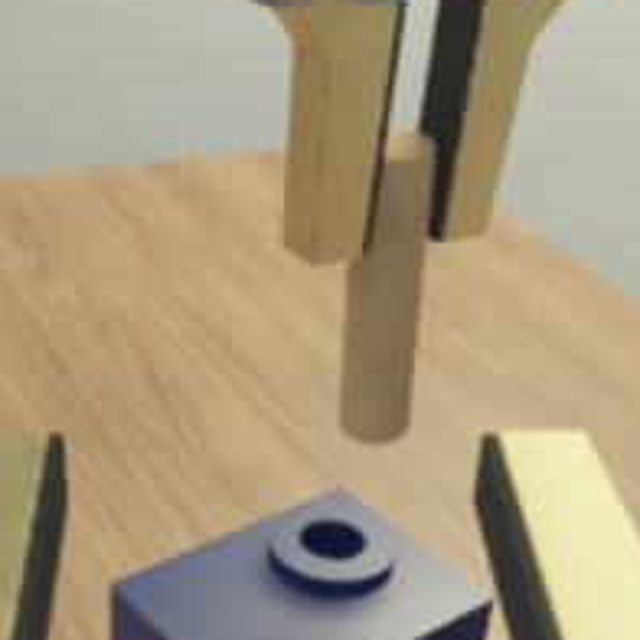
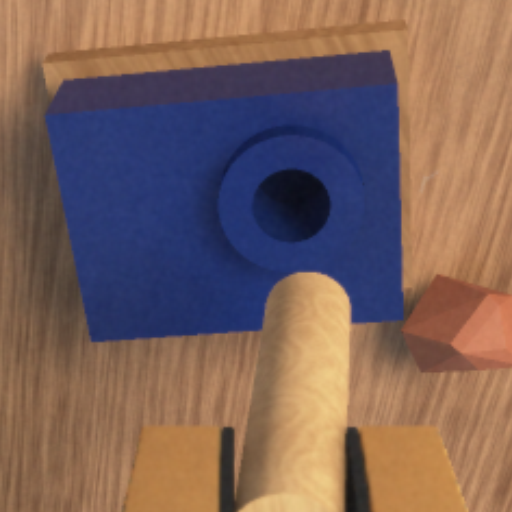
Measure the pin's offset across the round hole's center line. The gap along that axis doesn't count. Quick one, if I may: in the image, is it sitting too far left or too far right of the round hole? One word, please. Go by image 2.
right
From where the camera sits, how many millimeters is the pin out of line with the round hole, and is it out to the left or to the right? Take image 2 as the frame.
2 mm, to the right
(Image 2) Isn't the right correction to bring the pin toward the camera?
Yes
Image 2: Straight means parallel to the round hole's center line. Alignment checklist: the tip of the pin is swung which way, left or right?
right
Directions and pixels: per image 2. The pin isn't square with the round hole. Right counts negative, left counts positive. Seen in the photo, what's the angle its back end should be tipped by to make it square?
-3°
